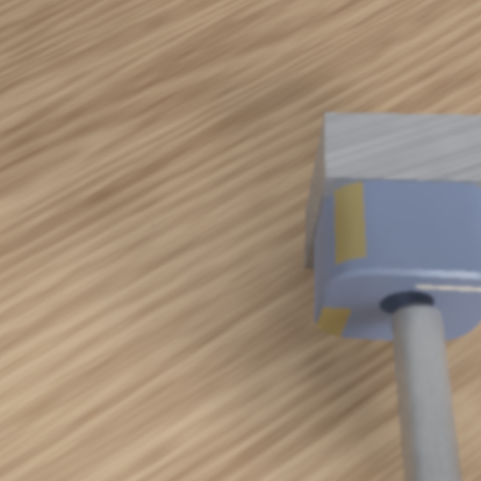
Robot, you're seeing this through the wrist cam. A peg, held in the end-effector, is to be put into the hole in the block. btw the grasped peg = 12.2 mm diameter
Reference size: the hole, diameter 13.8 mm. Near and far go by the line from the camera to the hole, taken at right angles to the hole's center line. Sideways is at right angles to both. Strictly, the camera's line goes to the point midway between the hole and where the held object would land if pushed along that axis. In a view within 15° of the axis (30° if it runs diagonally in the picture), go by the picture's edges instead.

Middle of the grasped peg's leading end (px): x=415, y=310
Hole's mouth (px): x=406, y=303
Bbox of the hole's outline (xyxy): [379, 290, 434, 315]
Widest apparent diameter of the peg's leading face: 35 px
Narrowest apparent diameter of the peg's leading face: 14 px
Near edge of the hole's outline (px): x=405, y=291
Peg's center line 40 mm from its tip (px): x=431, y=464
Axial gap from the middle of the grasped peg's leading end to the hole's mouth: 2.6 mm
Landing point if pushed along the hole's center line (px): x=414, y=301
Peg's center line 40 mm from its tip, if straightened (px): x=429, y=464
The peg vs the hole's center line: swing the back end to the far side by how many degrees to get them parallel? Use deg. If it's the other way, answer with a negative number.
0
